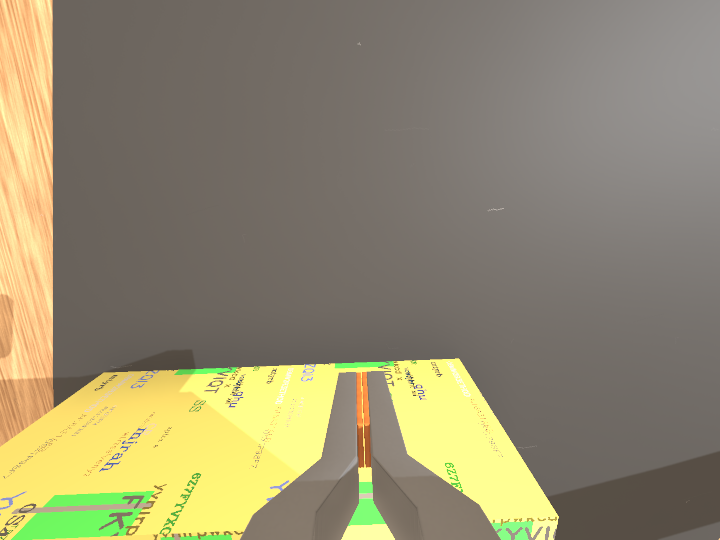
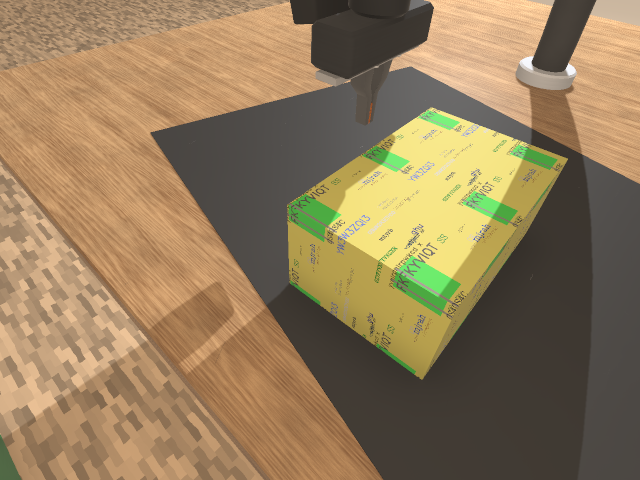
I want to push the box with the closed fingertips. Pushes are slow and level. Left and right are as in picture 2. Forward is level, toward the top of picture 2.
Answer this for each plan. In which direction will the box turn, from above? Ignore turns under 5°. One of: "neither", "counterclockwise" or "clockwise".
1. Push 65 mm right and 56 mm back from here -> clockwise
